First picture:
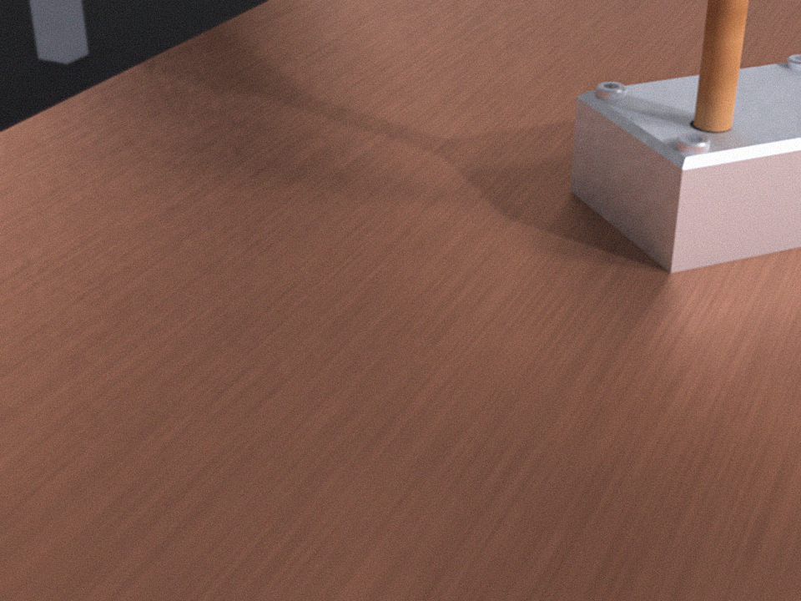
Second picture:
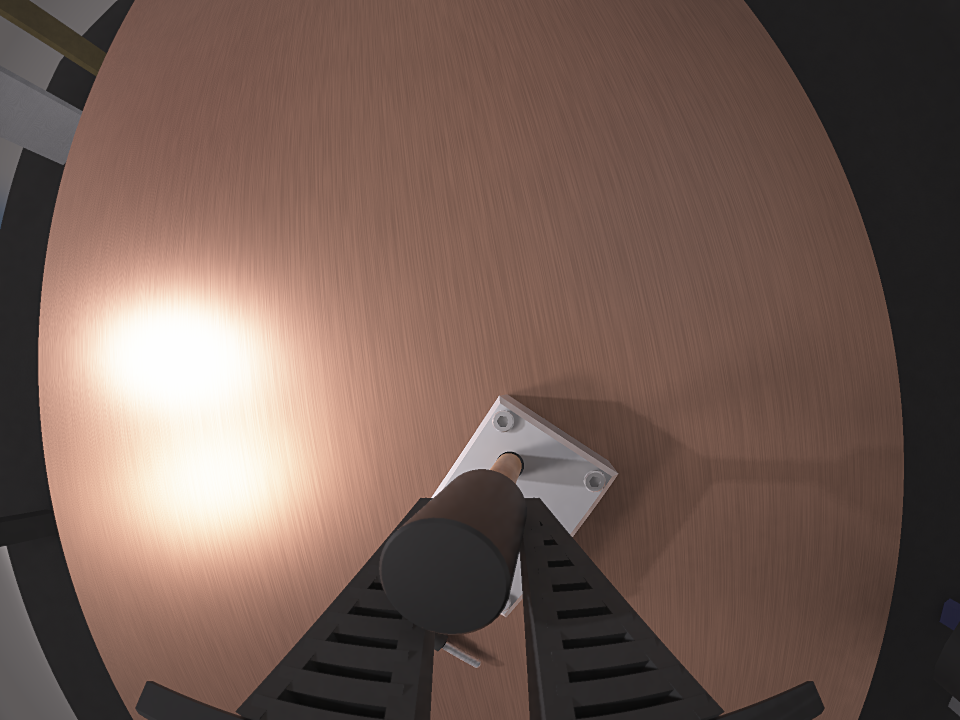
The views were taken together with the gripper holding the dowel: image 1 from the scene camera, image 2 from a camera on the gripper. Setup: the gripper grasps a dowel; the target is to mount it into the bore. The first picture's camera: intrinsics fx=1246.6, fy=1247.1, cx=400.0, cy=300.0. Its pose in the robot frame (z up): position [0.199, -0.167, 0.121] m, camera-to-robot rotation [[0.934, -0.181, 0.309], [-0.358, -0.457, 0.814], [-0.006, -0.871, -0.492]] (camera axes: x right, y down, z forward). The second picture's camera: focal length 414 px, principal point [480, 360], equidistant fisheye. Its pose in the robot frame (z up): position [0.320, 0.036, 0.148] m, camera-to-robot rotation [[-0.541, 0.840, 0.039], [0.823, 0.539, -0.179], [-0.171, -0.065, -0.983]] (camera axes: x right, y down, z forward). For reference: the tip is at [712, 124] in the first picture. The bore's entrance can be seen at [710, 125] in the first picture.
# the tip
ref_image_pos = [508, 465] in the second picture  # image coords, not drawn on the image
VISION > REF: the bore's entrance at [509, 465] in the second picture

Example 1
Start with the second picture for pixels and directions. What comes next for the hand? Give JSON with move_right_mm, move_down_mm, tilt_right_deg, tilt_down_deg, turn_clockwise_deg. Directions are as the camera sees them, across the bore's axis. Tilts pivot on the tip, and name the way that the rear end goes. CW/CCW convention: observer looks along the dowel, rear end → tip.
{"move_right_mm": 0.3, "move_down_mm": -0.1, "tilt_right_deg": 0, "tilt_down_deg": 0, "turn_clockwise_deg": 0}

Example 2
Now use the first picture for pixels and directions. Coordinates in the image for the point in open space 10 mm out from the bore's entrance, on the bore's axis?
[716, 79]

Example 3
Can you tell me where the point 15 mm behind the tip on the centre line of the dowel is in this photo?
[721, 55]

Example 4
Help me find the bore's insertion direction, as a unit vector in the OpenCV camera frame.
[0.01, 0.87, 0.49]

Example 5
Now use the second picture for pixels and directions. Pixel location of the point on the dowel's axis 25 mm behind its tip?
[498, 484]

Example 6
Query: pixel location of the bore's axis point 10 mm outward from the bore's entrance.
[506, 472]

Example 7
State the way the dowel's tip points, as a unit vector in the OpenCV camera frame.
[0.17, 0.06, 0.98]

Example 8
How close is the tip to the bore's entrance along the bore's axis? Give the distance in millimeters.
0 mm

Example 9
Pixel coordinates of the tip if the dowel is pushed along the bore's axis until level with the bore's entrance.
[508, 465]

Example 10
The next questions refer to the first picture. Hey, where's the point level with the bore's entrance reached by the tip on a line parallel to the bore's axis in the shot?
[712, 125]
